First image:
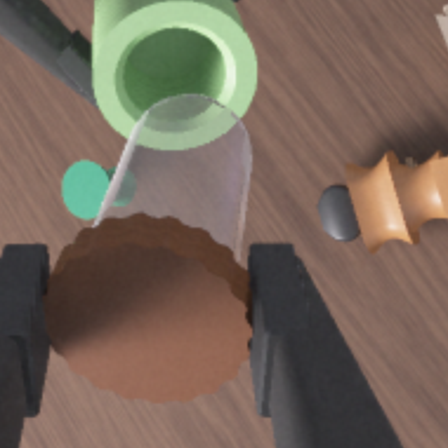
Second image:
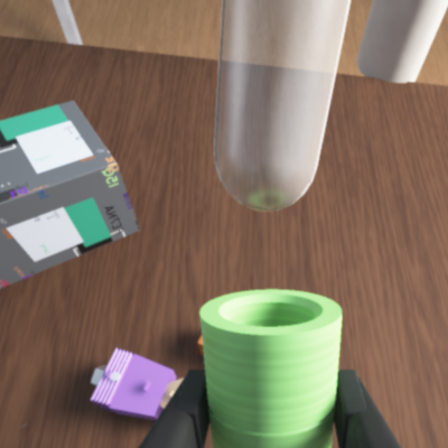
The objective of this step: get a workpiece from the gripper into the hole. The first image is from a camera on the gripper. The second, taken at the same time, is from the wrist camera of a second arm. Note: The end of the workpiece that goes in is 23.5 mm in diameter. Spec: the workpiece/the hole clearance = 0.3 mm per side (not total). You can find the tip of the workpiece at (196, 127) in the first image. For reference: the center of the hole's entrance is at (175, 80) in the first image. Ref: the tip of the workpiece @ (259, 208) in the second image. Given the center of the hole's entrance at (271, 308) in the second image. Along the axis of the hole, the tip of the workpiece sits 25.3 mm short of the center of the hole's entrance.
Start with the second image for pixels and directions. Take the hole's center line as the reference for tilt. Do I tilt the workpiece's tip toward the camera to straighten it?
Yes.

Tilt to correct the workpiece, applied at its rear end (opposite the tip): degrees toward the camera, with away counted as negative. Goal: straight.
-10°

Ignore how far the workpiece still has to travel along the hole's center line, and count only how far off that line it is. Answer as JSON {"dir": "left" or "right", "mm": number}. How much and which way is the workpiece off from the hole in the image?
{"dir": "left", "mm": 3}

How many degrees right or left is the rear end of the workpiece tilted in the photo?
9° right.

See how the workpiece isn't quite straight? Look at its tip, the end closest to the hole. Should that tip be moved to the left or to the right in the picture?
Right
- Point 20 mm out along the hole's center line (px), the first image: (183, 121)
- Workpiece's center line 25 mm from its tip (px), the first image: (179, 194)
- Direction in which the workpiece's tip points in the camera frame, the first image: [0.17, -0.53, 0.83]
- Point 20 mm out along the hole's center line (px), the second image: (270, 231)
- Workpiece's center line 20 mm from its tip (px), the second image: (271, 112)
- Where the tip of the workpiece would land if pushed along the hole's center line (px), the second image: (261, 308)
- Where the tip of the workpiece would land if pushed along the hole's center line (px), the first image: (184, 73)

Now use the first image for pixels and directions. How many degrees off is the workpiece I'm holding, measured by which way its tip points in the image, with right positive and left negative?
13°
